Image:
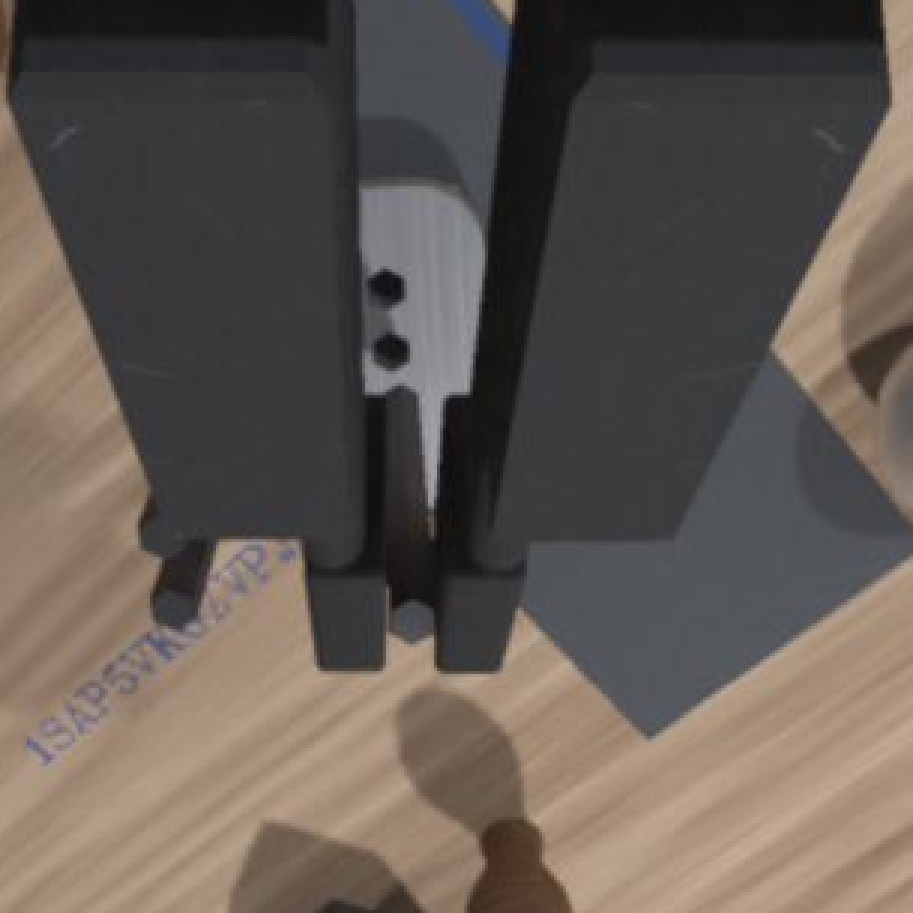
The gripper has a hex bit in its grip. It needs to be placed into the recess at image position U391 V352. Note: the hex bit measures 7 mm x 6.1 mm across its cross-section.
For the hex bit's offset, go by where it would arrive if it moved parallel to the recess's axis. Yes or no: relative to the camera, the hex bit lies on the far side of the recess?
Yes
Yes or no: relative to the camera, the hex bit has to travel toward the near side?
Yes
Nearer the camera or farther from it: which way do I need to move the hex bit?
Nearer the camera.
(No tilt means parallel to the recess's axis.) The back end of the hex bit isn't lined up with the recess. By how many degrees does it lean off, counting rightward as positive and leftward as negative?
+1.6°
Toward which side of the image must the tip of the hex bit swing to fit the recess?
Right
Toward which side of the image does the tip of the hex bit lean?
Left
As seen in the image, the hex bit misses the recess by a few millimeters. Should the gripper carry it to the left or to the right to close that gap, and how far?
To the left, 1.9 mm
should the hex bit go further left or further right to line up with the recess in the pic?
further left
